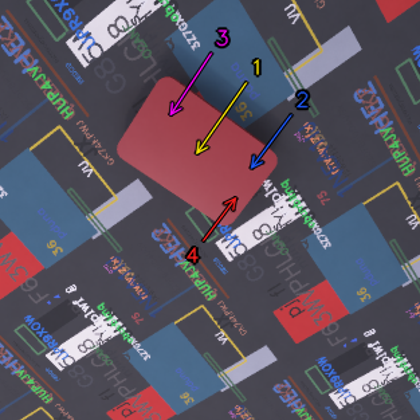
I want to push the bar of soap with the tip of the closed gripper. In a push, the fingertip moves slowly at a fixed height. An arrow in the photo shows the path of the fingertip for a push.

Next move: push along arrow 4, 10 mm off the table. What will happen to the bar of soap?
It slides, and turns counterclockwise by about 20° (seen from above).
